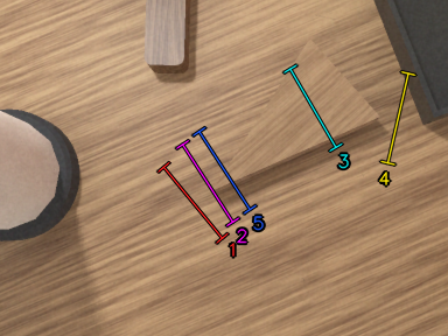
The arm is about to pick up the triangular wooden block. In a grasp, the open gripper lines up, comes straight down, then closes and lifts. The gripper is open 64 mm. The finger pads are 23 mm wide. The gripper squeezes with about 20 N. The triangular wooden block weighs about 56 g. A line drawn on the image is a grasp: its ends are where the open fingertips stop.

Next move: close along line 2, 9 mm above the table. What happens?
It's held firmly, and lifts cleanly.
